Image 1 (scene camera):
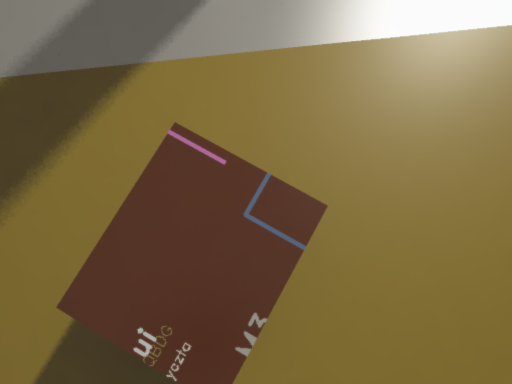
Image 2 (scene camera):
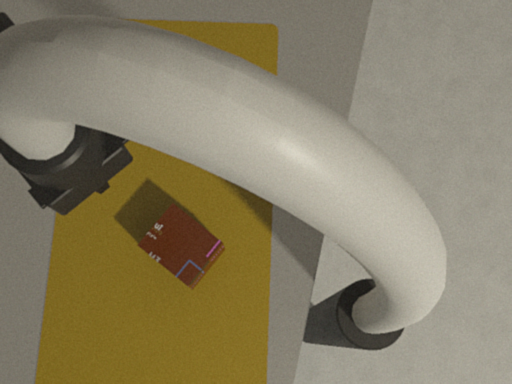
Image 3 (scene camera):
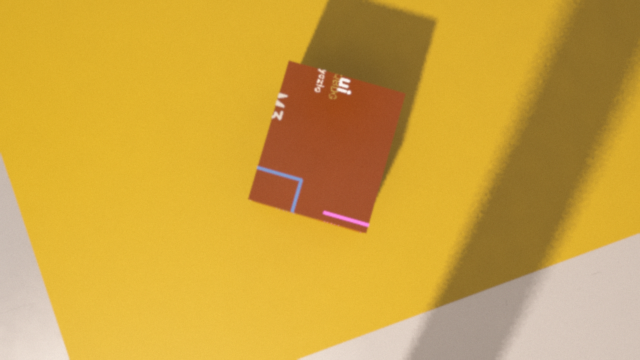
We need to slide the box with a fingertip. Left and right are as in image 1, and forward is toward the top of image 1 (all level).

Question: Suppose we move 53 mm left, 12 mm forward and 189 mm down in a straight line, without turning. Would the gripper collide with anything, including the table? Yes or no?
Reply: No
